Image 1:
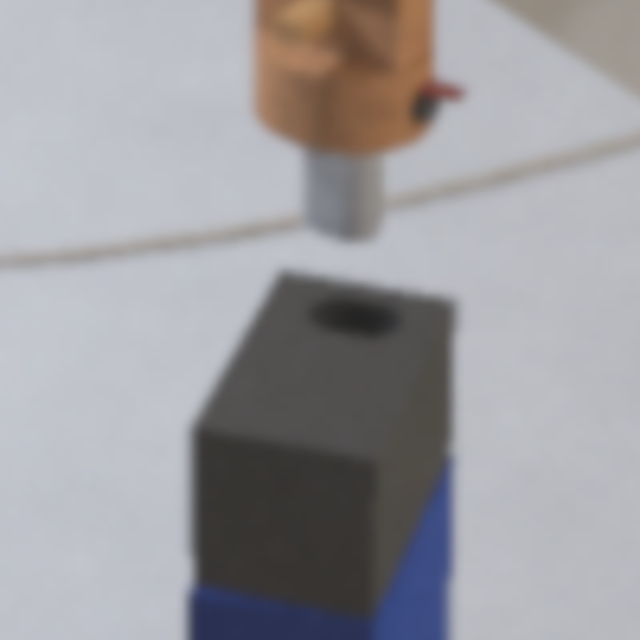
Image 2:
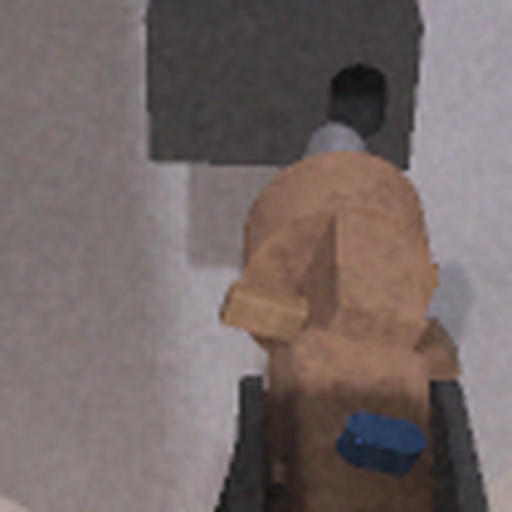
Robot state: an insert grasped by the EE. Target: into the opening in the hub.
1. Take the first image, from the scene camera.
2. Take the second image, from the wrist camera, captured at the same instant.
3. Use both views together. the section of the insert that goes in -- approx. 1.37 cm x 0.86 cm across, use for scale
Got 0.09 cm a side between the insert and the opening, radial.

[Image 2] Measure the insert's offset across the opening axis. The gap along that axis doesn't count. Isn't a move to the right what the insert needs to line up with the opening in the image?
Yes

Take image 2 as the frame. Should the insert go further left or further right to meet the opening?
right

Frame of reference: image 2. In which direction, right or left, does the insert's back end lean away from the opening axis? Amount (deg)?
0 degrees

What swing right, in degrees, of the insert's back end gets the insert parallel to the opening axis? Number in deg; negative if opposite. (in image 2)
0

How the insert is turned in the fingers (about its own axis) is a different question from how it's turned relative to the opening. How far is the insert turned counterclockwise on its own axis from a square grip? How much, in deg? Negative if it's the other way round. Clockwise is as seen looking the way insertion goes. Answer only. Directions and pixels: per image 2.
-17

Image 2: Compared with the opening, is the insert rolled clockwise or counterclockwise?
Clockwise

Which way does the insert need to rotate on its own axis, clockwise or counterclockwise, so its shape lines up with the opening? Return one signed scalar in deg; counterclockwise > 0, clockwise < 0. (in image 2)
17

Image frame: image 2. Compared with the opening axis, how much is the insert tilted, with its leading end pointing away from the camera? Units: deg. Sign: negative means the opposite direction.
0

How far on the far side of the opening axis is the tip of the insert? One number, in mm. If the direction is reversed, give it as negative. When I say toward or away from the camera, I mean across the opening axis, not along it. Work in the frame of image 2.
-1.7
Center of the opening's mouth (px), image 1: (355, 317)
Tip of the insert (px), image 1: (340, 225)
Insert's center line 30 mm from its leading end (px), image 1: (343, 56)
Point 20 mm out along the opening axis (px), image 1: (356, 208)
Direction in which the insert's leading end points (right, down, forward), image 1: [0.00, 0.91, 0.42]
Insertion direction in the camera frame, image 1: [0.00, 0.91, 0.42]
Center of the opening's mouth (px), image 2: (357, 102)
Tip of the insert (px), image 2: (329, 158)
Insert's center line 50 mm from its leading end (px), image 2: (340, 379)
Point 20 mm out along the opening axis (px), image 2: (364, 165)
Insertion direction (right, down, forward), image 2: [0.00, -0.41, 0.91]
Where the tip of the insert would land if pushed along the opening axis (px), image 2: (326, 97)
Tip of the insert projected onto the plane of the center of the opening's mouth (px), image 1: (339, 334)
